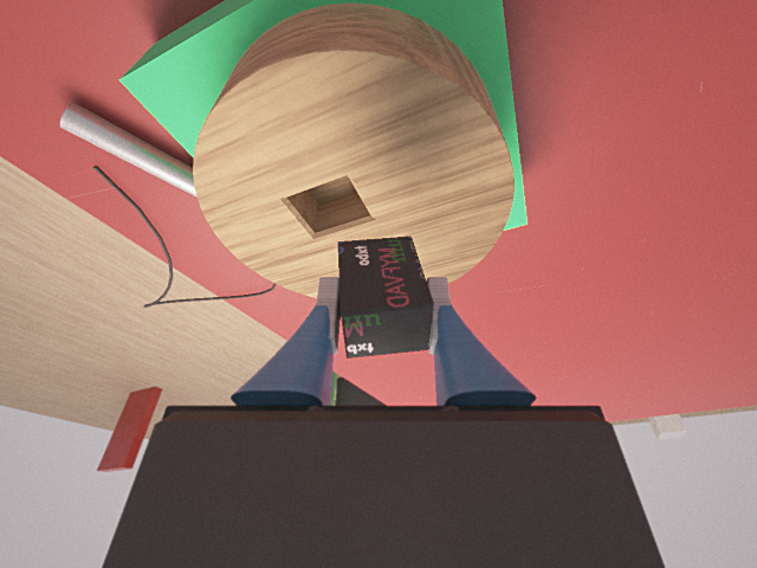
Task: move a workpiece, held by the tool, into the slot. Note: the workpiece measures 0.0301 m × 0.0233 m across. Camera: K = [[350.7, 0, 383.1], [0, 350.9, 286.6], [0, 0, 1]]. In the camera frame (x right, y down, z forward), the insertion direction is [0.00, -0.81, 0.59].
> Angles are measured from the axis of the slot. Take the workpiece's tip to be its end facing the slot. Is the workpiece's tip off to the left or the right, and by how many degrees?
The left, 5°
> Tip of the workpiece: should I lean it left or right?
Right.
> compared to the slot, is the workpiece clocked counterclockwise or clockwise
clockwise
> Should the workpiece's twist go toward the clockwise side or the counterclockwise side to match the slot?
counterclockwise
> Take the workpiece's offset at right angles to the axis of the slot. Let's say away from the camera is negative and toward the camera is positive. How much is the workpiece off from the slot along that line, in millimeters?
+5.5 mm
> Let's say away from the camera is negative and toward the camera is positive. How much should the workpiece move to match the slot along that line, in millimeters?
-5.5 mm
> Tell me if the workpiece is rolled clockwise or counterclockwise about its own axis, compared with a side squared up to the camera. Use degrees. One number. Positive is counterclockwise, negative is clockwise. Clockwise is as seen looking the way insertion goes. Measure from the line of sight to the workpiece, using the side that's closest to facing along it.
-6
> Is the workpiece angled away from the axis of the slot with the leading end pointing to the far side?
yes
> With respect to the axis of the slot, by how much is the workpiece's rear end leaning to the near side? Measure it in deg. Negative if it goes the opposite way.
14
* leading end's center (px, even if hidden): (375, 260)
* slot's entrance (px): (329, 209)
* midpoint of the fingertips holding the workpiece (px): (383, 285)
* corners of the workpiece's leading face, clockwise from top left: (339, 242), (409, 236), (407, 277), (344, 282)
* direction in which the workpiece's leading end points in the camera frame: [-0.12, -0.65, 0.75]
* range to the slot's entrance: 17.9 cm
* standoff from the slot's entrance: 35.3 mm
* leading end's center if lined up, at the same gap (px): (321, 264)
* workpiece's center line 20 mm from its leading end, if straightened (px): (374, 299)
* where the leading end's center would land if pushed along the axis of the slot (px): (376, 205)
